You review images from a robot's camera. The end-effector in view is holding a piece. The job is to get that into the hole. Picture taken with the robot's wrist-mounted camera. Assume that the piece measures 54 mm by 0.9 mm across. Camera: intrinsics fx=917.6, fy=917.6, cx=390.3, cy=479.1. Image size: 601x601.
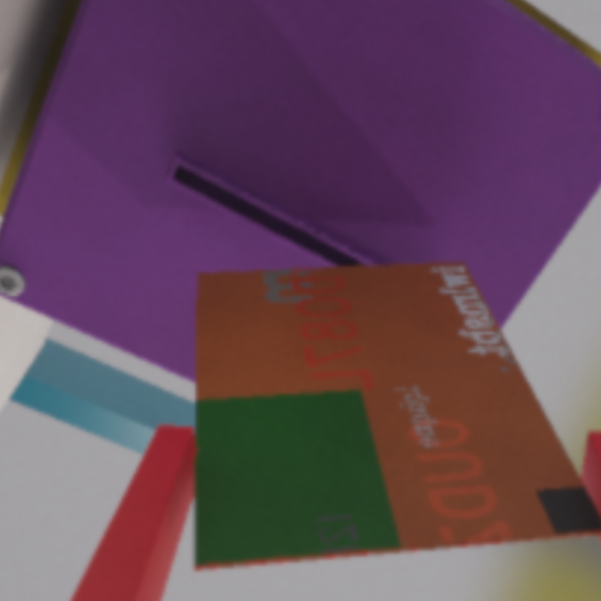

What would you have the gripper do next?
Tilt the piece's tail end 4.7° to the left and 2.9° toward the viewer, pivoting on its tip. Turn it 29.4° clockwise, as seen from its tail end. Move the piece 5.3 mm to the left and 4.3 mm toward the viewer. Then push it straight in.

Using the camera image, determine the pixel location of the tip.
(332, 268)

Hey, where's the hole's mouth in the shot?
(305, 240)

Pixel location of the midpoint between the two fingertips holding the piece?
(391, 455)

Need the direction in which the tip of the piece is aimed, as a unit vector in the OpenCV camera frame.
[-0.16, -0.60, 0.78]

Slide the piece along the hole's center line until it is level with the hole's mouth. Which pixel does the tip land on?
(332, 259)

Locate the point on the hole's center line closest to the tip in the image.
(305, 248)
